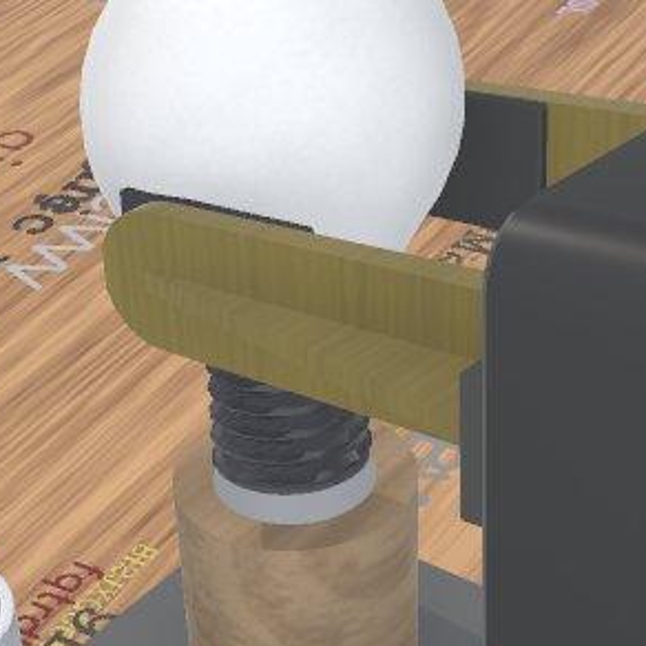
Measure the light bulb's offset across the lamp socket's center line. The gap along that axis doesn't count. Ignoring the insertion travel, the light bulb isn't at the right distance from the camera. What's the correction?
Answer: Move it farther from the camera.

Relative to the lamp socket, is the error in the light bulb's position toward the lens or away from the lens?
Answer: Toward the lens

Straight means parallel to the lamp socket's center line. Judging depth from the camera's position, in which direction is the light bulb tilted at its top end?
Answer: Away from the camera's position

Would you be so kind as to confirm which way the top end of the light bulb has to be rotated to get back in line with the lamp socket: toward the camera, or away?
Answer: Toward
